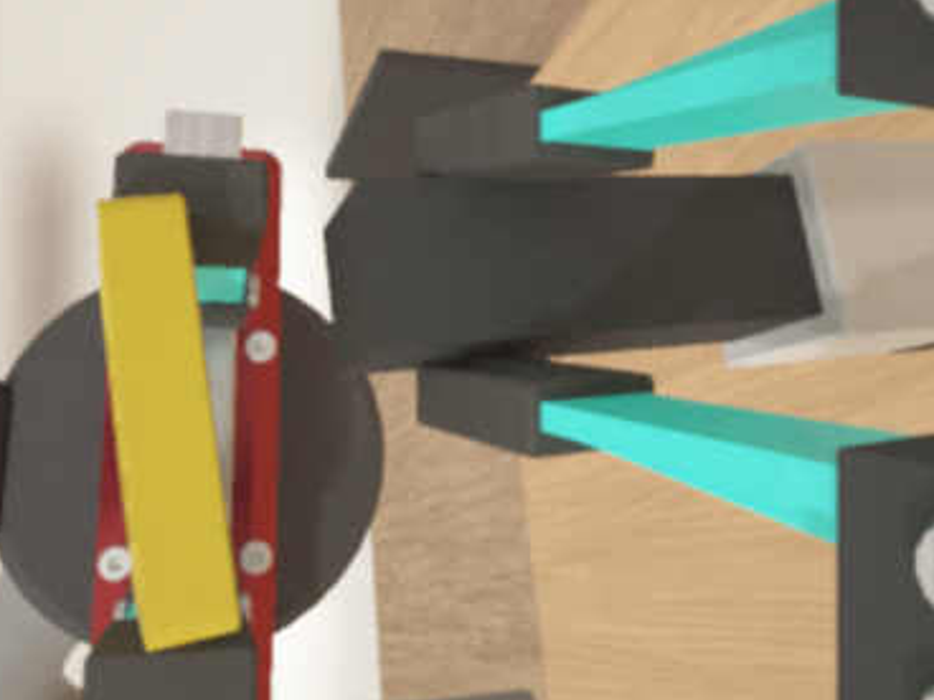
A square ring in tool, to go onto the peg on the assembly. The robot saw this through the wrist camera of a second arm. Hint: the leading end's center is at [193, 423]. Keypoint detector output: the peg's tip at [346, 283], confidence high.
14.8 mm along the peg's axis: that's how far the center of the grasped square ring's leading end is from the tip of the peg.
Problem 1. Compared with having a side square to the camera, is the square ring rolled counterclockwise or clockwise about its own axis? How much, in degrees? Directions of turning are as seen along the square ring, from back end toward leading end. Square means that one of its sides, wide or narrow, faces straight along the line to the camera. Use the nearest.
6° counterclockwise
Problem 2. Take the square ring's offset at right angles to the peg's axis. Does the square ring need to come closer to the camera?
Yes.
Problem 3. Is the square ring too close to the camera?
No.
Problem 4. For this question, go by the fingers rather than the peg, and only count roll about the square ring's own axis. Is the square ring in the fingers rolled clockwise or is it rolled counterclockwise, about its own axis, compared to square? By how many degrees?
3° counterclockwise
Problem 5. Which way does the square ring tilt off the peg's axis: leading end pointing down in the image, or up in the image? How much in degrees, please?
3° up
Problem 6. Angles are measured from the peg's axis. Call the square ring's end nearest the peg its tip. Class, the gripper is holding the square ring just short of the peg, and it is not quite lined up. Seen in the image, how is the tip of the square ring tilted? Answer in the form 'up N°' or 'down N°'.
up 3°
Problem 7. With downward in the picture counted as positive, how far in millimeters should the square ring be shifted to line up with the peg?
-12.6 mm
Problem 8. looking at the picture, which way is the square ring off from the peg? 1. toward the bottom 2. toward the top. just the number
1
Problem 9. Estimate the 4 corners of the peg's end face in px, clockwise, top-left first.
[357, 177], [377, 349], [337, 377], [321, 229]
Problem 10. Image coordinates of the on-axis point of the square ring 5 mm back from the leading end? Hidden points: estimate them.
[140, 431]
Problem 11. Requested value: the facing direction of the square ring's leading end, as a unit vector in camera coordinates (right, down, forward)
[0.92, -0.10, 0.37]
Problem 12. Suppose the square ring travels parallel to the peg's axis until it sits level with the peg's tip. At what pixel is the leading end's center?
[339, 408]
